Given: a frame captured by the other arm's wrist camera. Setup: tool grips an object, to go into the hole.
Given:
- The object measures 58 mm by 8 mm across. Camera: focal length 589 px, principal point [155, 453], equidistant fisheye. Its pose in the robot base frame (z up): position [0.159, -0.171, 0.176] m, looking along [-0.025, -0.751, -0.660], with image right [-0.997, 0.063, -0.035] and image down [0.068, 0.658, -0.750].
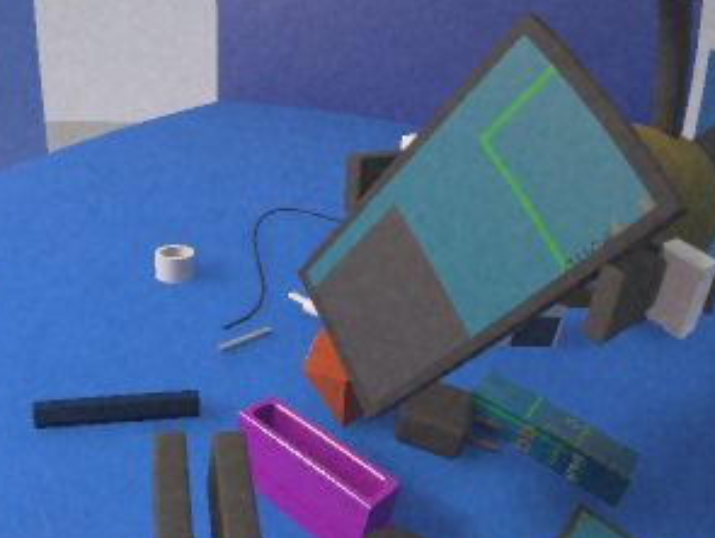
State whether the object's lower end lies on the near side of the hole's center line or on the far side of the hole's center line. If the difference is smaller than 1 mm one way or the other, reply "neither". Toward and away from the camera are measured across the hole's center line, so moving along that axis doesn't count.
Far side

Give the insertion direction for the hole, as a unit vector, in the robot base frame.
[0.00, 0.00, -1.00]

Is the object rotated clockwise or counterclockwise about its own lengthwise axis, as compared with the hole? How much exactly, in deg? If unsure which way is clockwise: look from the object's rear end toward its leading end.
Clockwise, 11°

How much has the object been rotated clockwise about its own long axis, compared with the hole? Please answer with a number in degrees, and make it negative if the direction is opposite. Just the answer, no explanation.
11

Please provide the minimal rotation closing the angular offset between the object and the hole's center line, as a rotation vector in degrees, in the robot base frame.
[30, 18, 0]

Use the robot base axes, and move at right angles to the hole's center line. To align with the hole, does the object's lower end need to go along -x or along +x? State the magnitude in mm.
+x, 2 mm

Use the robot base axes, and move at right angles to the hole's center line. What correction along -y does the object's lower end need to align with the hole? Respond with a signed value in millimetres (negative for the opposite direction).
-2

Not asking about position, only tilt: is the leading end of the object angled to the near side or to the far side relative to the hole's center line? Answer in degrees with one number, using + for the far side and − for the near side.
22

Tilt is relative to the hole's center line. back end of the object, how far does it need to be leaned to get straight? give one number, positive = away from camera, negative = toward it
+22°

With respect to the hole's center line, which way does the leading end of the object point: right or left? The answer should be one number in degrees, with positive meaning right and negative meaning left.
-28
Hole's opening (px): [317, 445]
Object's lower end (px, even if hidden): [339, 341]
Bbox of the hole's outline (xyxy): [250, 401, 389, 498]
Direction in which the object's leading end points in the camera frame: [-0.30, 0.32, 0.90]
